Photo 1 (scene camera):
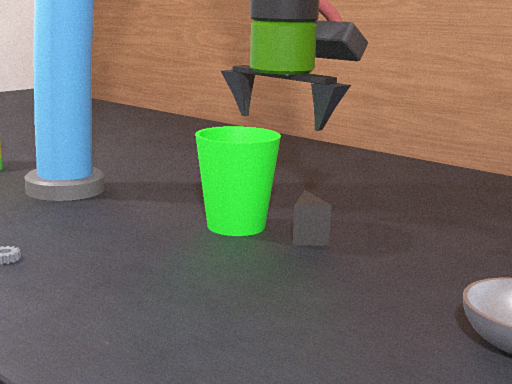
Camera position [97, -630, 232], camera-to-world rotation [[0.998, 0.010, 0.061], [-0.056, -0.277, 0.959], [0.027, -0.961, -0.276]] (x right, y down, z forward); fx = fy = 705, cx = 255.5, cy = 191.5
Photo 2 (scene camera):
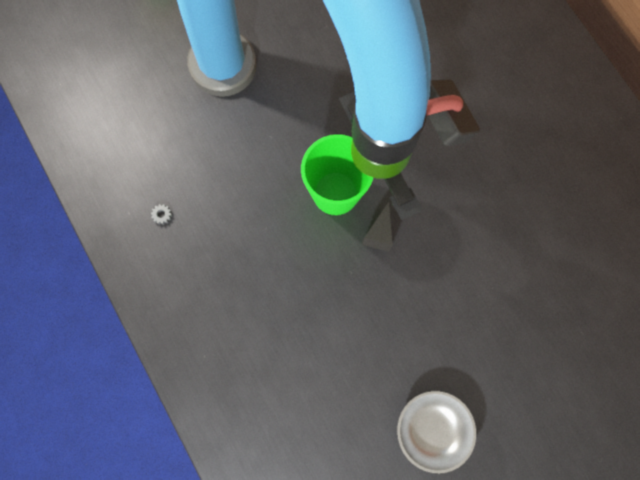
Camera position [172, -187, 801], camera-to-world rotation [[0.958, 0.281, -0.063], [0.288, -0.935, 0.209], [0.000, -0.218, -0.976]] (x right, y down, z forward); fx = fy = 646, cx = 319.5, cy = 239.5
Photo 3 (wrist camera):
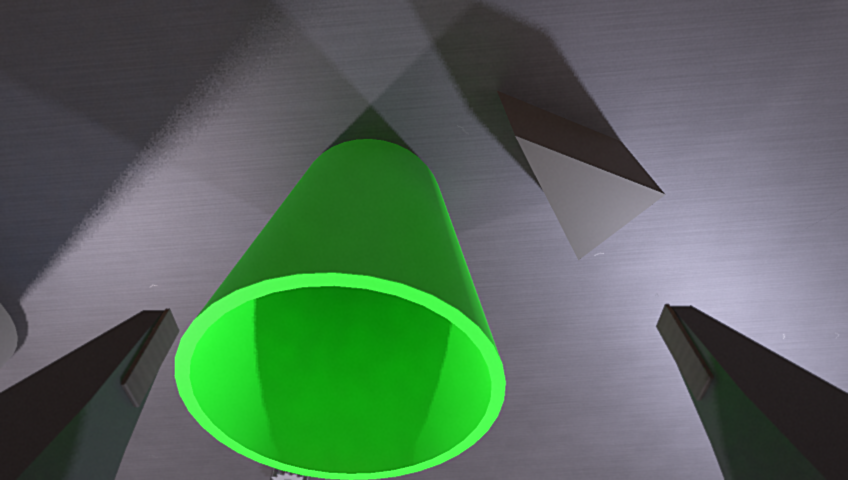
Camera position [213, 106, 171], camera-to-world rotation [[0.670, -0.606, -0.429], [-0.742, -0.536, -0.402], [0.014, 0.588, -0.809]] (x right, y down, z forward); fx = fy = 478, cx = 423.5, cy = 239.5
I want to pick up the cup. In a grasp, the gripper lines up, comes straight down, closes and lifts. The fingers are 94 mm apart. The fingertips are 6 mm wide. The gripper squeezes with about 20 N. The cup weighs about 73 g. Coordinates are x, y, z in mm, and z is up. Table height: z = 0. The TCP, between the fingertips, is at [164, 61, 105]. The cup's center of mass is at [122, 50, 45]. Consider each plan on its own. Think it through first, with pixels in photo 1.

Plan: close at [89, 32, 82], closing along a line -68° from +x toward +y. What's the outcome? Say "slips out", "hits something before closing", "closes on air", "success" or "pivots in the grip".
Open fingertips: [187, 141] and [222, 162]
Their height above the table: 82 mm
Way in: clear.
The fingers overlap it by 13 mm from their tips.
They meet a corner or a slope.
That's too steep for friction to hold.
Answer: slips out

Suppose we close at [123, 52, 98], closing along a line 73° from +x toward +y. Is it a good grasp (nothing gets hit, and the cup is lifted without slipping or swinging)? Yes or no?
Open fingertips: [225, 139] and [251, 122]
Their height above the table: 98 mm
Way in: clear.
Between the pads: nothing. They close 3 mm short of it.
Answer: No

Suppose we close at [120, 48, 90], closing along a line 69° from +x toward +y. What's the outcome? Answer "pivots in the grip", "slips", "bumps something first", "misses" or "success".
Open fingertips: [219, 149] and [251, 131]
Their height above the table: 90 mm
Way in: clear.
The fingers overlap it by 5 mm from their tips.
Width at the pads: 81 mm
Once gripped, the pads press on it head-on.
Weight: about 73 g
Center of mass: [237, 183], 4 mm horizontally from the middle of where it's gripped
The pads can hold that.
Answer: success

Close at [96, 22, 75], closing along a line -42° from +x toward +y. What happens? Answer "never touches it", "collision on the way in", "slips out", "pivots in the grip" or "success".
Open fingertips: [175, 152] and [249, 168]
Their height above the table: 75 mm
Way in: clear.
The fingers overlap it by 20 mm from their tips.
They meet a corner or a slope.
That's too steep for friction to hold.
Answer: slips out

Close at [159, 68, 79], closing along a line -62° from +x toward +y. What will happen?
Open fingertips: [250, 137] and [300, 155]
Their height above the table: 79 mm
Way in: clear.
The fingers overlap it by 15 mm from their tips.
They meet a corner or a slope.
That's too steep for friction to hold.
Answer: It slips out as the fingers close.
